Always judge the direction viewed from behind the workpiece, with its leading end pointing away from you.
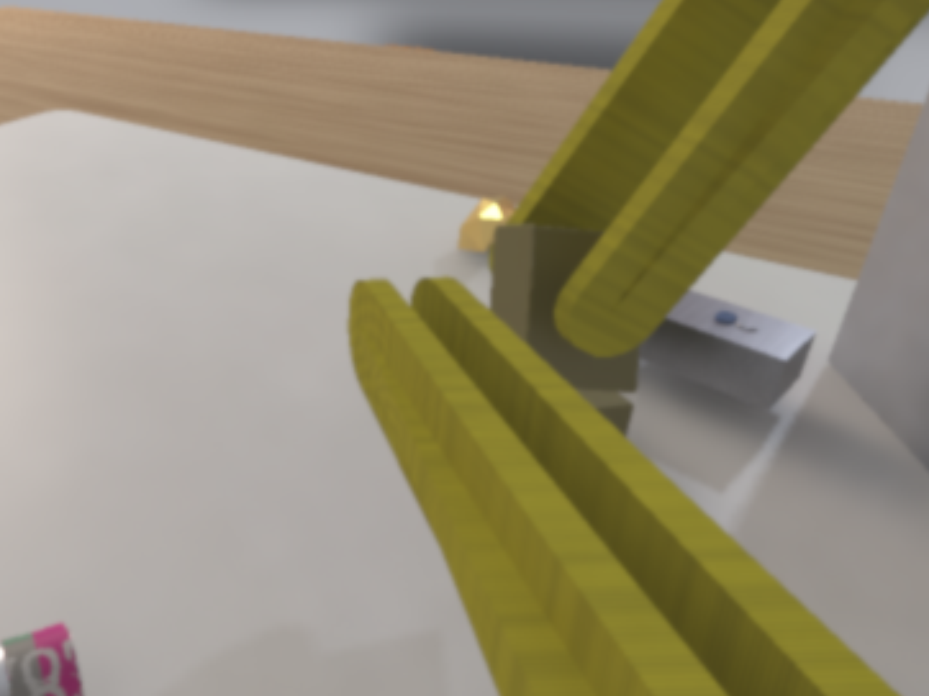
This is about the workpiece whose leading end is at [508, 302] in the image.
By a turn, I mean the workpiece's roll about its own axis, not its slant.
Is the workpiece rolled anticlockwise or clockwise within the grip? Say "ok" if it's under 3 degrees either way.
clockwise

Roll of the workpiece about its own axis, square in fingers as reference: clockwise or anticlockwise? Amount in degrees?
clockwise, 23 degrees
